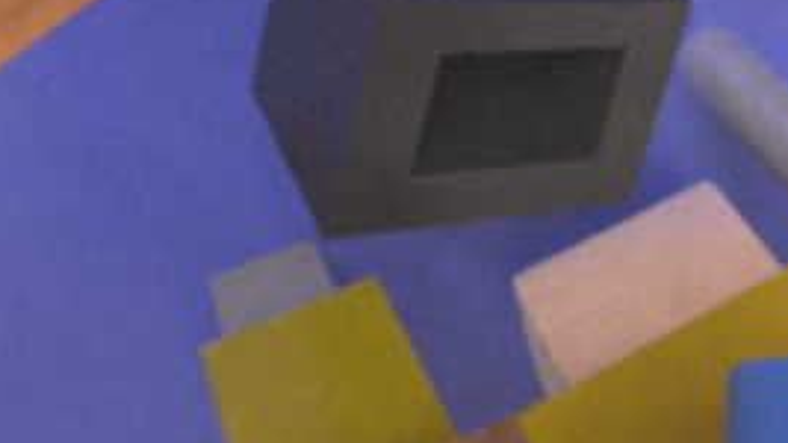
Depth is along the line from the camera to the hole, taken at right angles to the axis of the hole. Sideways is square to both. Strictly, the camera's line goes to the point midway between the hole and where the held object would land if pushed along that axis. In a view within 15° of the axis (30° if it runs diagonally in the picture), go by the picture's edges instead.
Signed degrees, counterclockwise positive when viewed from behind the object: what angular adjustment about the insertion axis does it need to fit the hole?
-26.4

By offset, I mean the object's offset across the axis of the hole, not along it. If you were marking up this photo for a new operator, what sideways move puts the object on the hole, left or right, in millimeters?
Right, 2.2 mm

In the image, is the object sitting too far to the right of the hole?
No

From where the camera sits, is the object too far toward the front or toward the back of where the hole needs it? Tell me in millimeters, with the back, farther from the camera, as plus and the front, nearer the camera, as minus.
+2.4 mm

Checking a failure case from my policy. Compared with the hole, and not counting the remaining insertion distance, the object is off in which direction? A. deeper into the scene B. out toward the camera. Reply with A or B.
A

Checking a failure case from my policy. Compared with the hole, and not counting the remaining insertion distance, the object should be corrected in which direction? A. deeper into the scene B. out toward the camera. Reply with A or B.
B

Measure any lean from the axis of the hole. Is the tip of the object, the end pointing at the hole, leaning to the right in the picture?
Yes
